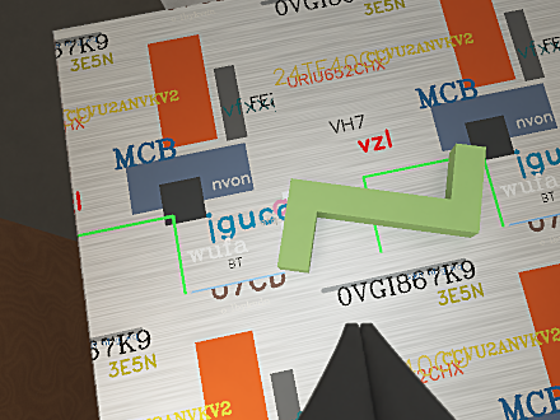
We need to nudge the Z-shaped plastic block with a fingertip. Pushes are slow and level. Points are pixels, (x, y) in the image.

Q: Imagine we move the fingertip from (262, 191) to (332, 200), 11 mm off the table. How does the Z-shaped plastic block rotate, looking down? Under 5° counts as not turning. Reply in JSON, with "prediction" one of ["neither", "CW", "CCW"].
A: {"prediction": "neither"}
